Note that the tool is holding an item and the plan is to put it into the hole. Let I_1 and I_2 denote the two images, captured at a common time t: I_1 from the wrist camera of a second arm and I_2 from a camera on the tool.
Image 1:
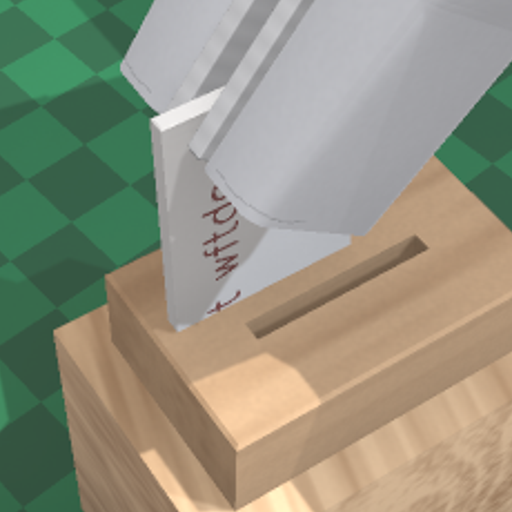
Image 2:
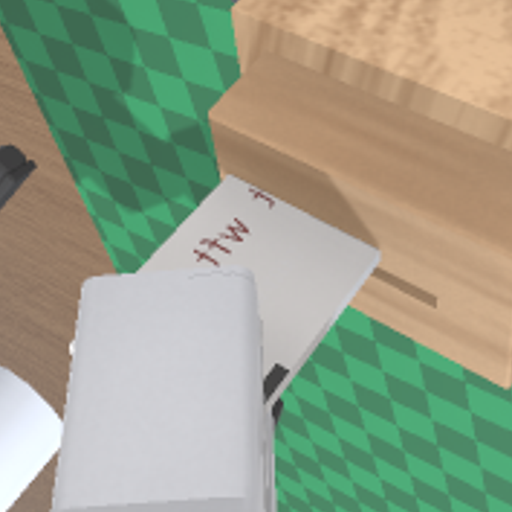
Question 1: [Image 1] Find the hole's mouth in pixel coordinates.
(338, 285)

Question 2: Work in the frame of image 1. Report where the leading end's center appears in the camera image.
(261, 282)

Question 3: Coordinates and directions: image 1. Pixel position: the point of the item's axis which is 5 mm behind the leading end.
(260, 254)

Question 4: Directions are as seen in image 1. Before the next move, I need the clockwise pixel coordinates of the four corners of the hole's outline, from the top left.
(244, 323), (415, 234), (429, 248), (257, 339)

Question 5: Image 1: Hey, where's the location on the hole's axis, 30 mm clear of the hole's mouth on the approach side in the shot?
(360, 102)

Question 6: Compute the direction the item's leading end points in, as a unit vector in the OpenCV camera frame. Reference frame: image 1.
[0.03, 0.64, 0.76]

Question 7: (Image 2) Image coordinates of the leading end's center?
(302, 214)

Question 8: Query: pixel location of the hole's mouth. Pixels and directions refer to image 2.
(354, 261)

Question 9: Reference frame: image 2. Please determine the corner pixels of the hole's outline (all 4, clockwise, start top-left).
(277, 216), (437, 297), (437, 309), (278, 228)

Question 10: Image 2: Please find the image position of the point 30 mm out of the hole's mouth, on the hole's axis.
(218, 448)

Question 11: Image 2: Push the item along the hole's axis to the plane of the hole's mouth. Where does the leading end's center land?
(303, 213)

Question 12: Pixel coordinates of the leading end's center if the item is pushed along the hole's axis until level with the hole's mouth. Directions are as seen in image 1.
(261, 284)

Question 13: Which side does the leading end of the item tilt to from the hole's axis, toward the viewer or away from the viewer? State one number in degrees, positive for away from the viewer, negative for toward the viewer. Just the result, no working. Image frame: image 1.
-2

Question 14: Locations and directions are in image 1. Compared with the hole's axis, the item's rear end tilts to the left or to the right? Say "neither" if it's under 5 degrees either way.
neither

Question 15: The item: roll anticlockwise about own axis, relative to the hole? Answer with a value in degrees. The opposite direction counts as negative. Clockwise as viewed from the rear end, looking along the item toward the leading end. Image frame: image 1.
-1

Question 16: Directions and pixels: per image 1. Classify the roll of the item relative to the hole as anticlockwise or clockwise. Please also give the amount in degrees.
1 degree clockwise

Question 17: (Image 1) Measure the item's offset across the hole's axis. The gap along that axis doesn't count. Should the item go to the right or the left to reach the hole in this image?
The right

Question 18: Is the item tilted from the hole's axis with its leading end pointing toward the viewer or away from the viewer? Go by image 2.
away
